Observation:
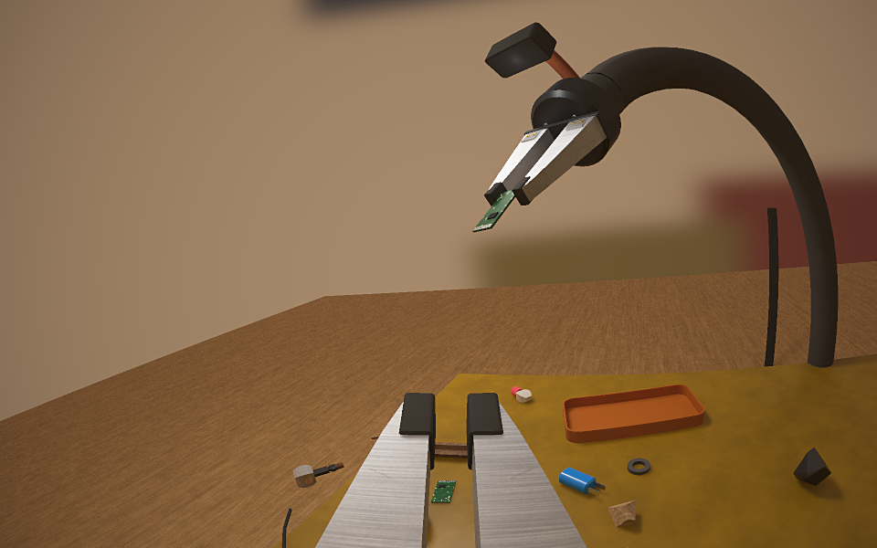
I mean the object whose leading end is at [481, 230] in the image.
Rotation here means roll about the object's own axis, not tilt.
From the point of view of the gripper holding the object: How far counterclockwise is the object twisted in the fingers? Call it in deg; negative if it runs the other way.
-6.6
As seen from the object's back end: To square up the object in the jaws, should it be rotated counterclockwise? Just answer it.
Yes
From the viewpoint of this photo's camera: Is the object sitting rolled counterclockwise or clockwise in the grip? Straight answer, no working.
Counterclockwise
